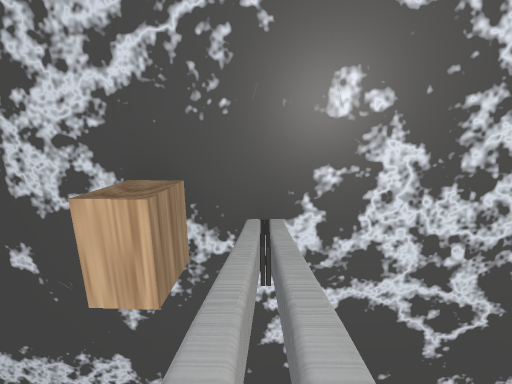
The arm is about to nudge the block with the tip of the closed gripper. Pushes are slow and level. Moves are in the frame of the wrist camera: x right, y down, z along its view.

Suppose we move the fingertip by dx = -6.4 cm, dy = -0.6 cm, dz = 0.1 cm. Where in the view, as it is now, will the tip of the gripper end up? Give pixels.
[166, 225]

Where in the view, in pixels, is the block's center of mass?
[142, 236]

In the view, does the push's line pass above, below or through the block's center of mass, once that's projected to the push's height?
Through it

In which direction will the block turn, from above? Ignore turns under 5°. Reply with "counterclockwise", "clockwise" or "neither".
neither
